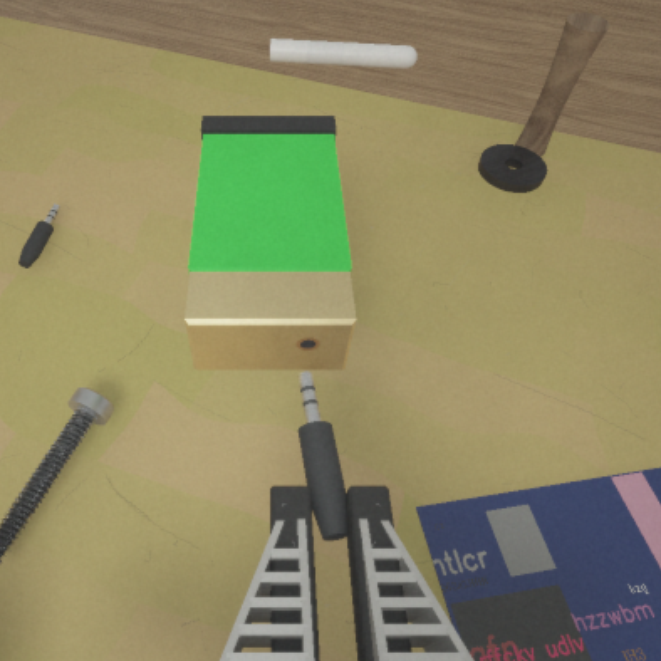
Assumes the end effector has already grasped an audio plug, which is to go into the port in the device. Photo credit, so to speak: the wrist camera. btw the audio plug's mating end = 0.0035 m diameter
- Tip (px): (304, 373)
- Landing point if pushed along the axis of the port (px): (303, 345)
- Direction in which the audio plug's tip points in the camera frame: [-0.12, -0.76, 0.63]
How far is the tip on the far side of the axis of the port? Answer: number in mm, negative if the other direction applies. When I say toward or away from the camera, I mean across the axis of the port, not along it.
+0.4
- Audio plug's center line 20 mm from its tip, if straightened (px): (309, 455)
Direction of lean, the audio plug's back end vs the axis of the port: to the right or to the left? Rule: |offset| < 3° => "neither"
Right
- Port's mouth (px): (308, 344)
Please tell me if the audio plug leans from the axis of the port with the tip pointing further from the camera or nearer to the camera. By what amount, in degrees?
Nearer, 1°
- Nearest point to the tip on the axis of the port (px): (309, 372)
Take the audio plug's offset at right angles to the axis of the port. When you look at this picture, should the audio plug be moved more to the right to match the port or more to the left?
right
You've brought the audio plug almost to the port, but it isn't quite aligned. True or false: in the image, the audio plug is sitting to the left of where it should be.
True
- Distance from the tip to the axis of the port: 1.3 mm
